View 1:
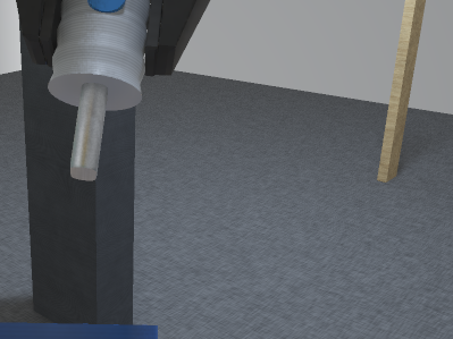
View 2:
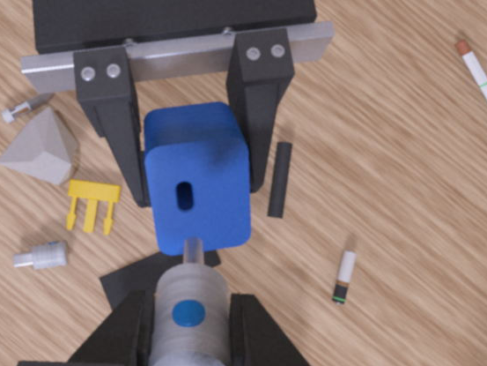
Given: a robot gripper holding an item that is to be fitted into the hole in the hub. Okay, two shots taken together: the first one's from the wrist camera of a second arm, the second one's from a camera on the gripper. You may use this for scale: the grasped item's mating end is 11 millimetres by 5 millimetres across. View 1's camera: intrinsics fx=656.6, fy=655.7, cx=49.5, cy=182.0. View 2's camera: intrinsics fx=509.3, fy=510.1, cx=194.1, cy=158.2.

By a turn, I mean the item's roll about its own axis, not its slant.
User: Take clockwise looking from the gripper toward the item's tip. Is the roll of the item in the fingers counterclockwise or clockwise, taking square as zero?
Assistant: counterclockwise
